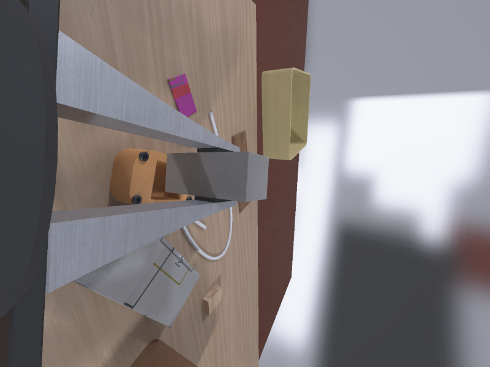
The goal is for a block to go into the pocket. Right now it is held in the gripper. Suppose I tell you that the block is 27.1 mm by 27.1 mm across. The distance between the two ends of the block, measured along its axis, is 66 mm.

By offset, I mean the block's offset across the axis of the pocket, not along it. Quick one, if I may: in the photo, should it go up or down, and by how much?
Down, 7 mm
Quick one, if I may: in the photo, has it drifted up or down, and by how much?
Up, 7 mm
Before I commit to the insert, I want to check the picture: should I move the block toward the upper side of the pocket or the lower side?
Move it toward the lower side in the picture.
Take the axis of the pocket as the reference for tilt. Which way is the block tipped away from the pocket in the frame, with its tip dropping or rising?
dropping
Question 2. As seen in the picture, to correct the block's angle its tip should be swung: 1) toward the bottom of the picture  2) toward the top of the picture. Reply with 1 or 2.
2
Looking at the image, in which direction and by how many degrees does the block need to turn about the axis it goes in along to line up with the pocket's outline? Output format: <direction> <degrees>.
clockwise 4
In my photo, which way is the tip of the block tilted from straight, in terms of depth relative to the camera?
Away from the camera
